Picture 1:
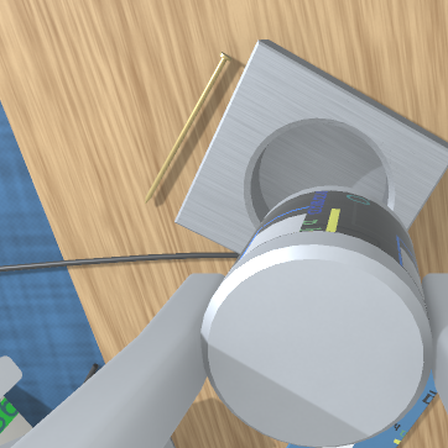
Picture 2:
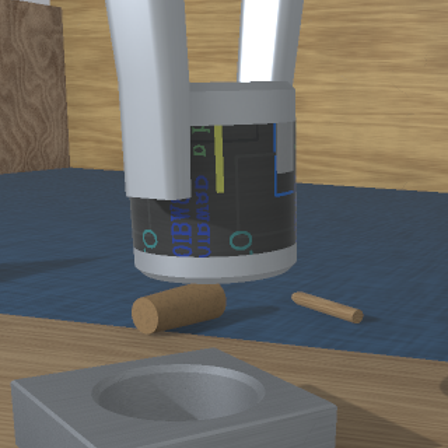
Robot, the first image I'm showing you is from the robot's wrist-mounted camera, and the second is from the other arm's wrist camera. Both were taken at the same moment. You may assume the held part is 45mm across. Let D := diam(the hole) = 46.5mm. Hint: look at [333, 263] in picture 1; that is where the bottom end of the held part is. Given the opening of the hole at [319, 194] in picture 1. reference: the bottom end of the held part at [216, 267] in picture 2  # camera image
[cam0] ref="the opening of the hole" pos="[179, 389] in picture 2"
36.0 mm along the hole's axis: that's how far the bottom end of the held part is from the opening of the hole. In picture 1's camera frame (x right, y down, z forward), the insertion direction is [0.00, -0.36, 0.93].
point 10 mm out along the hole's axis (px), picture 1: [317, 203]
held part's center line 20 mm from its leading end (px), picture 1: [327, 294]
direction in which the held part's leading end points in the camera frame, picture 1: [0.03, -0.33, 0.94]
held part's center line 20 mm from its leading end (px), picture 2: [213, 194]
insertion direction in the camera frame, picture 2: [-0.02, 0.94, 0.34]
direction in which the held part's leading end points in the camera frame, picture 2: [0.02, 0.94, 0.35]
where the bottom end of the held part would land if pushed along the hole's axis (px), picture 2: [216, 389]
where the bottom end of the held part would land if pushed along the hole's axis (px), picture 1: [337, 220]
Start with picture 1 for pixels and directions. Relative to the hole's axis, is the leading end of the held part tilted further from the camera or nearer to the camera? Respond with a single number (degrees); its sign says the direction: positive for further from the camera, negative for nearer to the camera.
2
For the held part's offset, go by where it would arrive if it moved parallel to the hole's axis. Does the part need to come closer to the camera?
Yes.
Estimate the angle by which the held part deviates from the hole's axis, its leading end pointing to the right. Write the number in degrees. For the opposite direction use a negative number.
2
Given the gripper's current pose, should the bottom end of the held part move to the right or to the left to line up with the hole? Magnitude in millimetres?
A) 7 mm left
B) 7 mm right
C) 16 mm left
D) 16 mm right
A
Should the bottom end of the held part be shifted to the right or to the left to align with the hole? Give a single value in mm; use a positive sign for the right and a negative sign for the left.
-7
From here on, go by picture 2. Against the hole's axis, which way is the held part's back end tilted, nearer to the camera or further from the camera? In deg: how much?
0 deg
